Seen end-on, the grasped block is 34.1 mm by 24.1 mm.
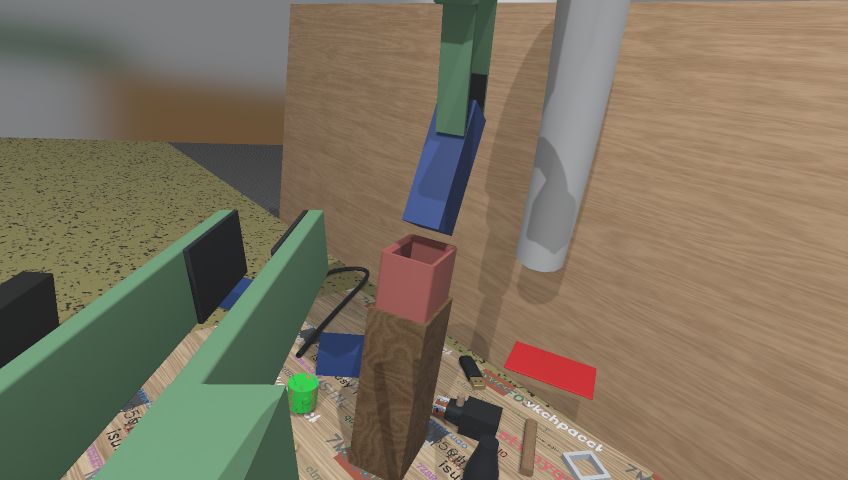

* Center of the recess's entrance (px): (421, 248)
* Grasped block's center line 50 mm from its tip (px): (450, 153)
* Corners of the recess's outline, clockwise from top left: (389, 251), (413, 236), (450, 246), (430, 263)
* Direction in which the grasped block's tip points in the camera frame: [-0.28, 0.96, -0.01]
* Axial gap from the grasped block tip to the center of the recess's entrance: 12.2 mm
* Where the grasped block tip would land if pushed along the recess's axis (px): (424, 246)

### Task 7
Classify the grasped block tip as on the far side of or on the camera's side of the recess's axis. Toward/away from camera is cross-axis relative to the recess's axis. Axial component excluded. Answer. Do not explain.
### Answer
Far side

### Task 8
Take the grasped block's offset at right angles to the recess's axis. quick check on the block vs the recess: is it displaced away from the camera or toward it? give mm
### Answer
away from the camera, 6.1 mm

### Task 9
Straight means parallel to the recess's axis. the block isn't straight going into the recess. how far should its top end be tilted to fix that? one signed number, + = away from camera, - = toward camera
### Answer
-20°

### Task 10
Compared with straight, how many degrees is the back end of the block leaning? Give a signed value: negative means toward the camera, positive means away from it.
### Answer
+20°

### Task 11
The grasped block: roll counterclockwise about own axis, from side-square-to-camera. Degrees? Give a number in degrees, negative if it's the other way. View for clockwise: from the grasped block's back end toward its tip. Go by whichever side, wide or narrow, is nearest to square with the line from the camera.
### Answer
-18

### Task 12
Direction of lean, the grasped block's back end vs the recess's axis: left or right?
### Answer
Right

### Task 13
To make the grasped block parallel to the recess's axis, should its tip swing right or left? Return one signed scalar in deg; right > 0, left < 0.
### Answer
7
